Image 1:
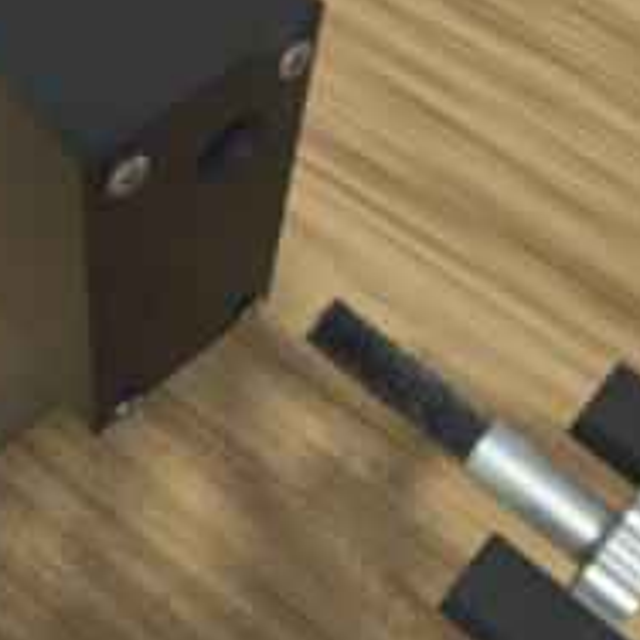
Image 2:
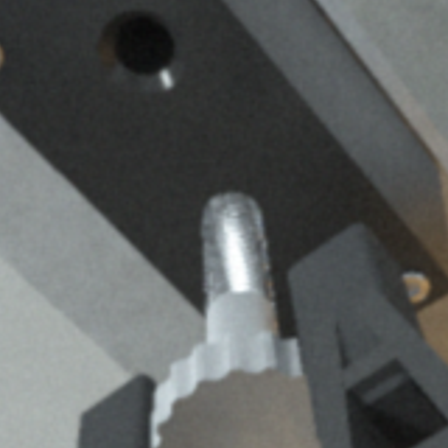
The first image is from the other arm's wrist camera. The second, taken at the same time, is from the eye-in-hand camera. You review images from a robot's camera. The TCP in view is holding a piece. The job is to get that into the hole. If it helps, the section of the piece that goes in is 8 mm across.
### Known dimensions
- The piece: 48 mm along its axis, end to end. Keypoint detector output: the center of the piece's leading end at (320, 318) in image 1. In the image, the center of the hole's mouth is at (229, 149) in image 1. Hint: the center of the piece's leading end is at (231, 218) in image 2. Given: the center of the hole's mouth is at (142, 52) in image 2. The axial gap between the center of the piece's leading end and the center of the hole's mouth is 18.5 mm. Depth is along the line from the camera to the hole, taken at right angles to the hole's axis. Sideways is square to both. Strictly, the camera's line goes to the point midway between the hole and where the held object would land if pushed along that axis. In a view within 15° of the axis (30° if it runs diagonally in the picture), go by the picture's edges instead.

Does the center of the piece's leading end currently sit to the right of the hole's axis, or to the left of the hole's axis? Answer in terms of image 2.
Right
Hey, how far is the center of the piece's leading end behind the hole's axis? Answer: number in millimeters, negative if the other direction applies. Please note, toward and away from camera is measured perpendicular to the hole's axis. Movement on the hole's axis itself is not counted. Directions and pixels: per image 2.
11.2
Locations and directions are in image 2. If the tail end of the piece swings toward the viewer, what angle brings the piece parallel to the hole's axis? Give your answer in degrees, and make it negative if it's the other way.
-6
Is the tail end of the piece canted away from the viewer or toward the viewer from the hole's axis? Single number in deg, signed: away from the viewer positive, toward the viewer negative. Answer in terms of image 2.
-6
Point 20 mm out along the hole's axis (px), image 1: (342, 261)
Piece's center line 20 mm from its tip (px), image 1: (447, 419)
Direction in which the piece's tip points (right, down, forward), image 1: [-0.74, -0.55, 0.37]
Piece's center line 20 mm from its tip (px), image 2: (239, 296)
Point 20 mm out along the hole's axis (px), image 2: (121, 119)
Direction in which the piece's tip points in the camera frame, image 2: [-0.10, -0.55, 0.83]
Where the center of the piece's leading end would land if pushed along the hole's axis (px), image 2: (240, 150)
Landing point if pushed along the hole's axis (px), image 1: (226, 222)
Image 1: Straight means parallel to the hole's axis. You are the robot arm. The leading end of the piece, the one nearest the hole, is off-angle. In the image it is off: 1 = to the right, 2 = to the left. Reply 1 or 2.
2
